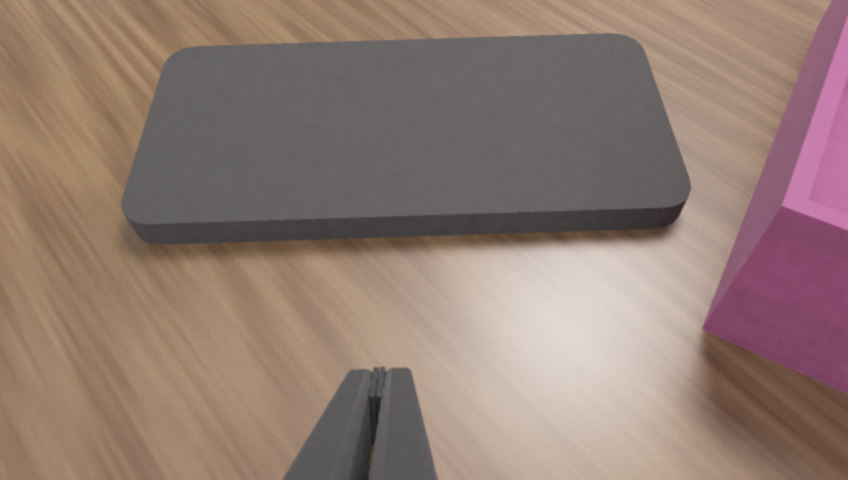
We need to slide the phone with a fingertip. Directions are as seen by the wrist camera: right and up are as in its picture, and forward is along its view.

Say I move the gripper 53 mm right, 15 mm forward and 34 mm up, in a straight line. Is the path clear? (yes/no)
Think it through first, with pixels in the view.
Path of the gripper's tip: [380, 389] to [593, 245]
Height above the table: 4 mm to 11 mm
Nothing is in the way.
Answer: yes
